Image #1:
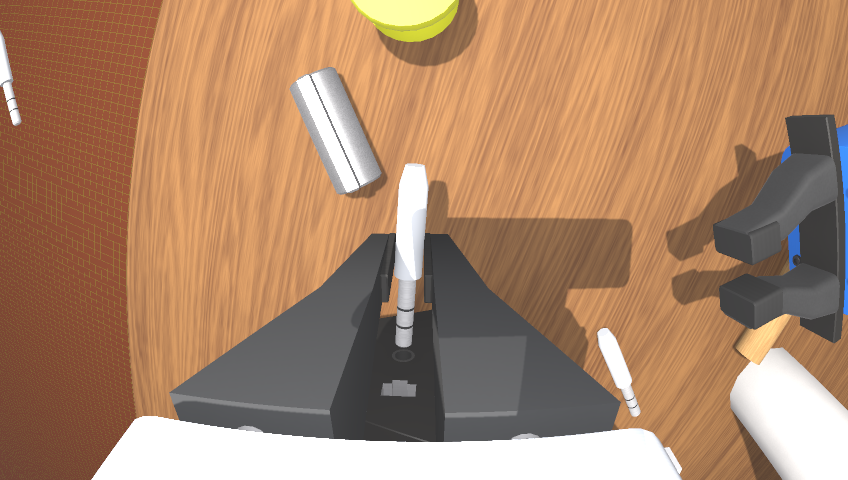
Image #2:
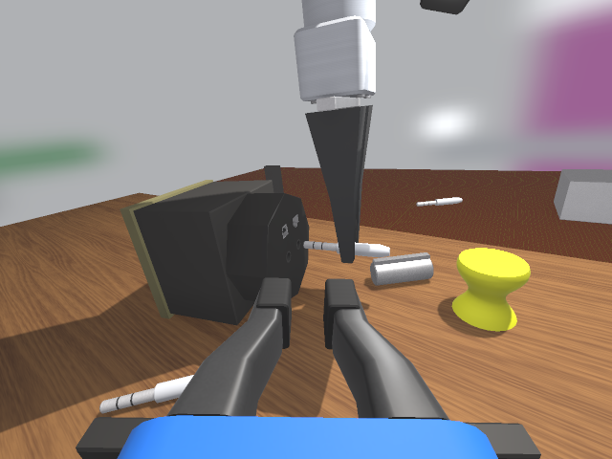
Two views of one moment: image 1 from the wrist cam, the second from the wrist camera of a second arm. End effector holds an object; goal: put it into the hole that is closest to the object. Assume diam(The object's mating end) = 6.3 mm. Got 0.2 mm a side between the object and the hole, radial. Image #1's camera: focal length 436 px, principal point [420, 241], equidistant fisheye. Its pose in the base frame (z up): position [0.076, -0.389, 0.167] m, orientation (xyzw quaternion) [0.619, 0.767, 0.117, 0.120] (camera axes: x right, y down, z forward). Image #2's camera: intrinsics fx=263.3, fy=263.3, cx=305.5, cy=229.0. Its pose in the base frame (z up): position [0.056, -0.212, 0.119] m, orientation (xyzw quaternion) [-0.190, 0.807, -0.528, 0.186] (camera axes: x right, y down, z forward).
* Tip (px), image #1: [403, 344]
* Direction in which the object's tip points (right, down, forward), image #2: [-0.92, -0.06, 0.39]
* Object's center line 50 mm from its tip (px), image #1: [411, 221]
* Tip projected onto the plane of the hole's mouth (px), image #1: [403, 355]
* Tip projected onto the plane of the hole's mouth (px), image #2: [298, 244]
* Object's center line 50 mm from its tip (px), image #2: [363, 249]
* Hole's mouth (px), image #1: [403, 355]

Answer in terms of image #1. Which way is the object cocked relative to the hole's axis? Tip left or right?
Left

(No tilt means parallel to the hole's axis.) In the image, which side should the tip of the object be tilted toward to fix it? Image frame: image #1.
Right
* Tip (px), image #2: [304, 244]
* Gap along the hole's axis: 5 mm
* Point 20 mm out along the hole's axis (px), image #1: [402, 311]
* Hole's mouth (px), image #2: [298, 244]

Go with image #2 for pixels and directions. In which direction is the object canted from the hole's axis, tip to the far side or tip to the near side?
Far side

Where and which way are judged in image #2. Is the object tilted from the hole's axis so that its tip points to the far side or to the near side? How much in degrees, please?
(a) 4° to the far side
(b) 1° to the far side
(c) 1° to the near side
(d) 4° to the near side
a

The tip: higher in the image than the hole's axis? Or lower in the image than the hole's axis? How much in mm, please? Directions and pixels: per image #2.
0 mm
